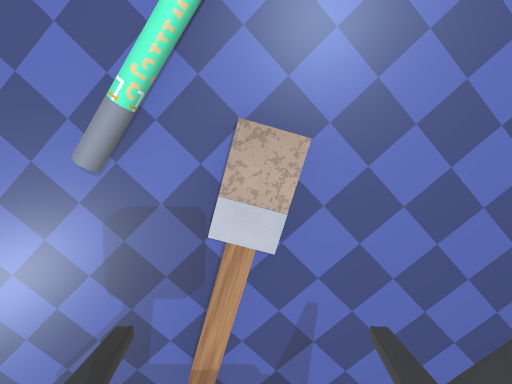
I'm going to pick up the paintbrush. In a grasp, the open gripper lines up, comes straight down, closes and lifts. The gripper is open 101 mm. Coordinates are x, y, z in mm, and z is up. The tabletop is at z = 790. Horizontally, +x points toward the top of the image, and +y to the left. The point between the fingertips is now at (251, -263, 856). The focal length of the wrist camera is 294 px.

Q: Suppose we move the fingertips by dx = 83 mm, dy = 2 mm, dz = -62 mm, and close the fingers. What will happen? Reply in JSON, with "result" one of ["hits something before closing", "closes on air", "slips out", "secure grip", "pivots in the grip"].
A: {"result": "slips out"}

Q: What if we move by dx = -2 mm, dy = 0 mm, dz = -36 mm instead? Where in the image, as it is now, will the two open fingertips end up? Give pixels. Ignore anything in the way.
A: (160, 287) and (344, 287)

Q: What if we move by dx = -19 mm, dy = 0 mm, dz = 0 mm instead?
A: (138, 366) and (365, 366)

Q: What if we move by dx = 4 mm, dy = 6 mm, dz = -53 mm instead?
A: (158, 261) and (326, 262)

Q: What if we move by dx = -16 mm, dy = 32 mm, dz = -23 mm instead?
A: (91, 325) and (287, 326)

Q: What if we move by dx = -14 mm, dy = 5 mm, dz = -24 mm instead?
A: (145, 319) and (338, 320)

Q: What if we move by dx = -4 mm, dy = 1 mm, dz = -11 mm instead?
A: (141, 320) and (357, 321)

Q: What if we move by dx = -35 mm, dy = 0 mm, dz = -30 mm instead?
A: (161, 346) and (342, 346)
